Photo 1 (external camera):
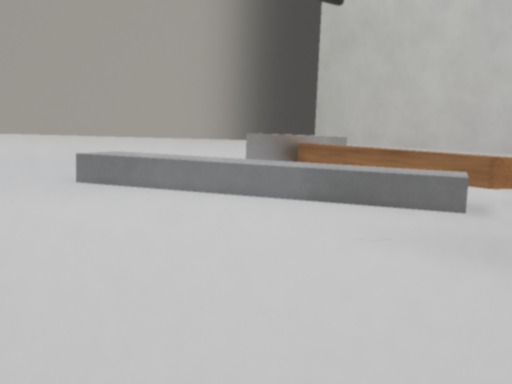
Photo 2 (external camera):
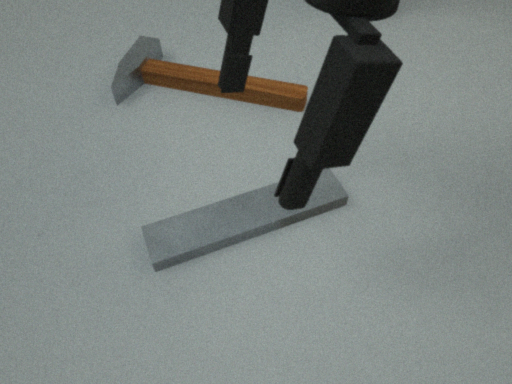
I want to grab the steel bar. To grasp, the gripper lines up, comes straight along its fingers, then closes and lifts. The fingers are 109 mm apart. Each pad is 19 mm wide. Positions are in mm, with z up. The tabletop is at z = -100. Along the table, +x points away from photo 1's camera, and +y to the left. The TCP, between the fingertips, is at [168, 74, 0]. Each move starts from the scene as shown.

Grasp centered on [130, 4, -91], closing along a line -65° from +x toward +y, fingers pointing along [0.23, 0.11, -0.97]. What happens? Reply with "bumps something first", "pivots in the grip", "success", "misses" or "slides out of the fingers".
slides out of the fingers

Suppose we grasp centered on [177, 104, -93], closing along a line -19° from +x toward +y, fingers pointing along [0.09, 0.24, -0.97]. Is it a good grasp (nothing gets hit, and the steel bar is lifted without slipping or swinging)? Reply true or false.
true

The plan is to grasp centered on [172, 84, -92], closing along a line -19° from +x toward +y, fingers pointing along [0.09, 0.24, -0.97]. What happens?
It's held firmly, and lifts cleanly.

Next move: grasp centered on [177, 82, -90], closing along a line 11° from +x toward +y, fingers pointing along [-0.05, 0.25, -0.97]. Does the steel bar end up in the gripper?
No

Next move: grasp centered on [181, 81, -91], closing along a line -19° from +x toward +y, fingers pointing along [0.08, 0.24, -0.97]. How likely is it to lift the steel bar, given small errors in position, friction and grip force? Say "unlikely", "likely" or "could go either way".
likely

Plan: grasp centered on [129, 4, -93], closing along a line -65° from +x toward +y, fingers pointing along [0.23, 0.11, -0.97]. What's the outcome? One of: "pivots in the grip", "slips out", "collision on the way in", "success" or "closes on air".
slips out

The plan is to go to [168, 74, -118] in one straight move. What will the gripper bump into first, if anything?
The table

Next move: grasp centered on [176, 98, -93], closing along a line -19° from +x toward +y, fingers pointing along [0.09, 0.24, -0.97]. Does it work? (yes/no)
yes

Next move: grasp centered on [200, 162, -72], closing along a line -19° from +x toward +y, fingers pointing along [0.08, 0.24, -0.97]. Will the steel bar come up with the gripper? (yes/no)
no

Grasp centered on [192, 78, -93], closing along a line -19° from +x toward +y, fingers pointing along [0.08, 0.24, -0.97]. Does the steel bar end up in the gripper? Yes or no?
Yes
